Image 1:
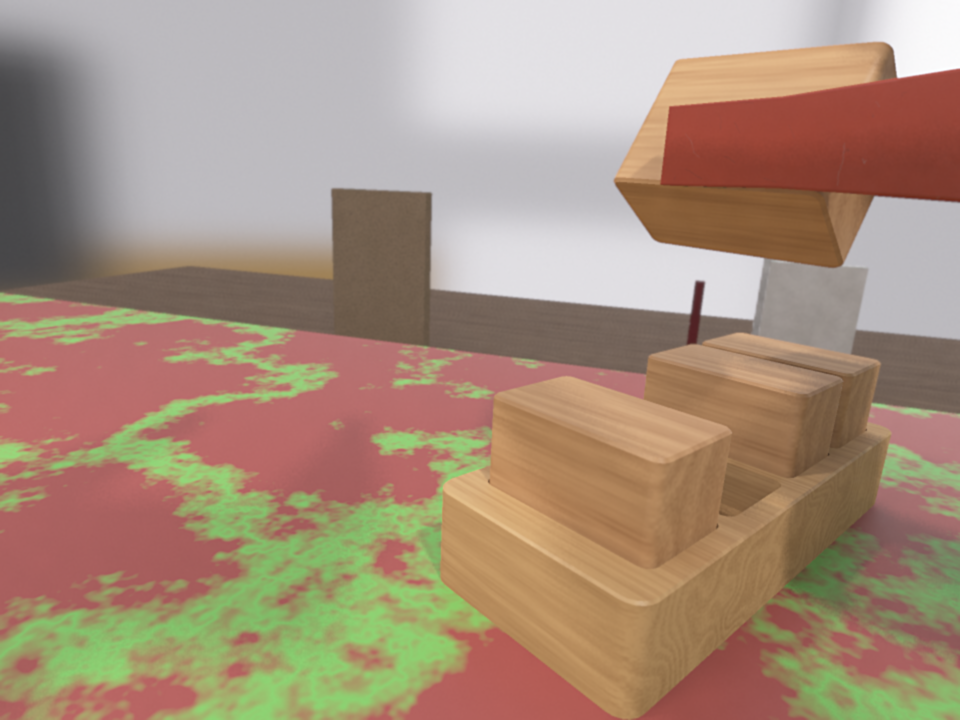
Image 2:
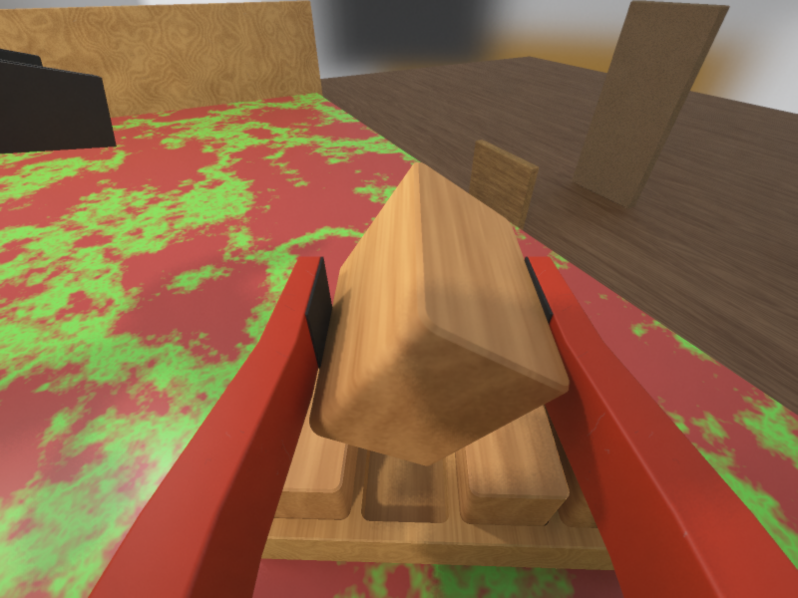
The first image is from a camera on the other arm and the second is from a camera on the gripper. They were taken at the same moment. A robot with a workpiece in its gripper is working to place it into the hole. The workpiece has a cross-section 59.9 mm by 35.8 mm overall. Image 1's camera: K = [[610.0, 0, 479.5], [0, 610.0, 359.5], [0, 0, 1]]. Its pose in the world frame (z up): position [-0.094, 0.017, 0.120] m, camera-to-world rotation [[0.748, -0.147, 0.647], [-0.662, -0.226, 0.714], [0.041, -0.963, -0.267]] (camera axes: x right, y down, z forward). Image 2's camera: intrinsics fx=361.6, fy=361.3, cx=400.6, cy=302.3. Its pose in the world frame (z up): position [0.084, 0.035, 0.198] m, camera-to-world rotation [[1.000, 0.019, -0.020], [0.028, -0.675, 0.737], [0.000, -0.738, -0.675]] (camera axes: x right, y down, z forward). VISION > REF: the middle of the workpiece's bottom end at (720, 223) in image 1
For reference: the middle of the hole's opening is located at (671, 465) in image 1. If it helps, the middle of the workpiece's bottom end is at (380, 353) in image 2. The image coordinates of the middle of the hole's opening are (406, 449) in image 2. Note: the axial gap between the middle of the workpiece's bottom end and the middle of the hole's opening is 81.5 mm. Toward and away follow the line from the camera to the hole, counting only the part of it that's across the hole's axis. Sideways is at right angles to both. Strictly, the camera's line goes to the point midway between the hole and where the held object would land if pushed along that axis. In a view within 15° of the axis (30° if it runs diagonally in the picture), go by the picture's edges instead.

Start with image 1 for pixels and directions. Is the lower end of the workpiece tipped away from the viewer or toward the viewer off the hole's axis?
toward
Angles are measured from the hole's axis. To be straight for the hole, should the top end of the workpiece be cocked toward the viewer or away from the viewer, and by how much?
Toward the viewer, 30°
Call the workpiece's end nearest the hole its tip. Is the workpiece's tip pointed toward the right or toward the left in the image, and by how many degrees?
Toward the left, 16°
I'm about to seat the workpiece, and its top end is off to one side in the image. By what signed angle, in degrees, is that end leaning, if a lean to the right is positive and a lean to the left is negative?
16°
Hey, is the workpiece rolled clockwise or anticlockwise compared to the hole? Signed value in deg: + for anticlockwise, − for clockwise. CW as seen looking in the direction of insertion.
2
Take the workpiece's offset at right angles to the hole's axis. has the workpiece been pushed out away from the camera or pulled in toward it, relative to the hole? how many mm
pulled in toward the camera, 11.7 mm
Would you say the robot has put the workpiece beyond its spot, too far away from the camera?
No
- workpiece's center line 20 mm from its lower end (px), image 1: (749, 164)
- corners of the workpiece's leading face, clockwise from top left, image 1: (612, 181), (817, 195), (840, 269), (654, 242)
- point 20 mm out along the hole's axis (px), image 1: (679, 410)
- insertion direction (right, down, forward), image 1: [-0.04, 0.96, 0.27]
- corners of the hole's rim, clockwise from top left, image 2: (372, 393), (441, 394), (450, 523), (360, 520)
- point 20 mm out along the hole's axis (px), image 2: (406, 428)
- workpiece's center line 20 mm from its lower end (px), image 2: (419, 315)
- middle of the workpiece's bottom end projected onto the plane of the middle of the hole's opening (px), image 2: (387, 469)
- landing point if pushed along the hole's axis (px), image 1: (683, 482)
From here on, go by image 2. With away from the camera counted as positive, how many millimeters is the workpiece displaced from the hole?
-8.9 mm
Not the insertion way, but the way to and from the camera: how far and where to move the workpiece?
8.9 mm farther from the camera
